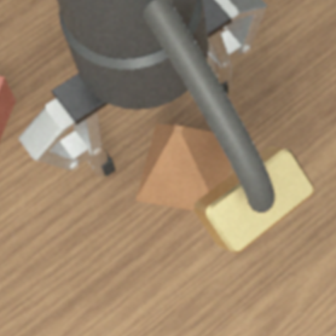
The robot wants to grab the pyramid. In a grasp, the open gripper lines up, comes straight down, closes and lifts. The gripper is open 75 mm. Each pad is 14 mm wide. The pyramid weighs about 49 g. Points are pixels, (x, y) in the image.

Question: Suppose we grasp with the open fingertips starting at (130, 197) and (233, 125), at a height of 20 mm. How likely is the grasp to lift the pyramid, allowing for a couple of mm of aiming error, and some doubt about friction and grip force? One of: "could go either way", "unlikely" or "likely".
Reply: could go either way
